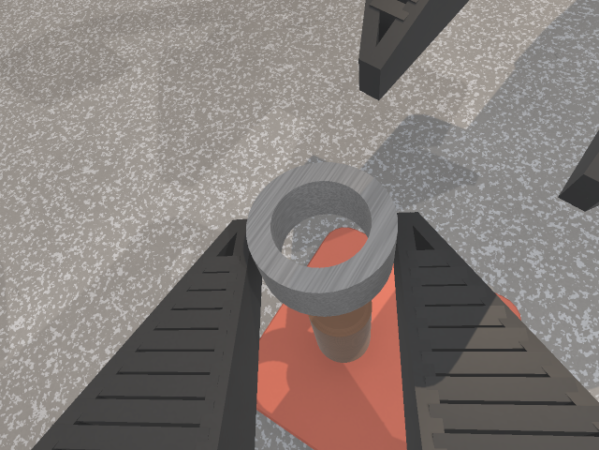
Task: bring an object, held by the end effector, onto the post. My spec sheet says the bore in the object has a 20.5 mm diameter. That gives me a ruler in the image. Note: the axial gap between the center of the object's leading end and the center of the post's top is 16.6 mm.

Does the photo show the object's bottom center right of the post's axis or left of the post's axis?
left
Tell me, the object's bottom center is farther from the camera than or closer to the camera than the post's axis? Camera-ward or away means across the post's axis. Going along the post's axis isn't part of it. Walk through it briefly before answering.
Bottom at (325, 252), post at (338, 302)
Gap along the axis ≈ 16.6 mm
Pushed straight on, it lands at (330, 281)
Its miss has a component of 22.5 px farther from the camera
Scale that way ≈ 3.65 px/mm
Offset = 22.5 / 3.65 = 6.2 mm
=> farther
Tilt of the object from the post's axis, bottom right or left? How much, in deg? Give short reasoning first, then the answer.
Bottom at (325, 252)
10 mm back along its center line: (321, 229)
If it were straight, that would be at (321, 230)
The difference has a component of 0.2 px left
At about 4.81 px/mm, that's 0.2 / 4.81 = 0.0 mm
Its rear end leans asin(0.0 / 10) = 0° that way
=> 0°
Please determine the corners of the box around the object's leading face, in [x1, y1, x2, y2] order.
[259, 196, 393, 316]
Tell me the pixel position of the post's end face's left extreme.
(312, 306)
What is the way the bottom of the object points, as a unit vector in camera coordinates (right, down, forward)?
[0.13, 0.51, 0.85]
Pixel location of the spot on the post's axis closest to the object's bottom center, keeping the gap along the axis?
(335, 275)
